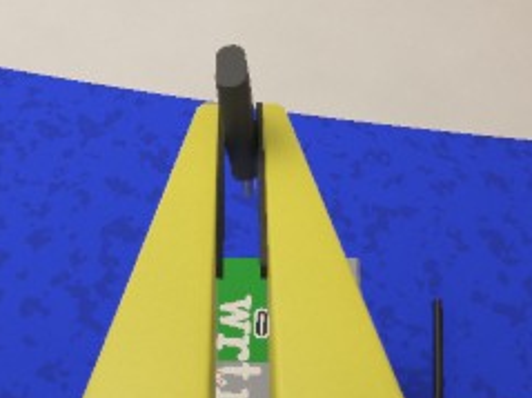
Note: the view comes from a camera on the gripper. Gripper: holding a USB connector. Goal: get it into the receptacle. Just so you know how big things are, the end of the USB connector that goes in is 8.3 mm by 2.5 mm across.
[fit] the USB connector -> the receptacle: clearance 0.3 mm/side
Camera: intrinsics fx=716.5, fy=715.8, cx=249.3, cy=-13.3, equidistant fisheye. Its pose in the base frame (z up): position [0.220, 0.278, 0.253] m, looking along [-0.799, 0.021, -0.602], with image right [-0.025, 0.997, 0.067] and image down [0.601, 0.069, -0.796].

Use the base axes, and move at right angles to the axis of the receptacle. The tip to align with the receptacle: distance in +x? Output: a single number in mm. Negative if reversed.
-4.4
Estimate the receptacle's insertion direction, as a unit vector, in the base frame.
[0.00, 0.08, -1.00]
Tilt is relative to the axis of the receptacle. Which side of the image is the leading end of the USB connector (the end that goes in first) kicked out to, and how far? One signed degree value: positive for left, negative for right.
-5°
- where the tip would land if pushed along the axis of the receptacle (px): (253, 336)
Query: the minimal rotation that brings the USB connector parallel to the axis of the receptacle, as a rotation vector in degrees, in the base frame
[-5, 0, 0]
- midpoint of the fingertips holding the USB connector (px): (240, 110)
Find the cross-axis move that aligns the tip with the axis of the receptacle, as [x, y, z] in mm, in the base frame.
[-4.4, 2.3, 0.2]
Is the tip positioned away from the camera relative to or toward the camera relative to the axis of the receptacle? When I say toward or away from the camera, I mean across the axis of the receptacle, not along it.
toward
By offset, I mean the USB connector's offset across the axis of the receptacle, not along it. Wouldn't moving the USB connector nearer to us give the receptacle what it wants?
No
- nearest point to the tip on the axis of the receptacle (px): (260, 165)
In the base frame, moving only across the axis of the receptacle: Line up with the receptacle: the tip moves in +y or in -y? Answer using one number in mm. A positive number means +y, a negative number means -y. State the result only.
2.3
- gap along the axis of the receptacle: 74.5 mm
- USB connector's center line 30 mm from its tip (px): (232, 77)
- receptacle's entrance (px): (261, 323)
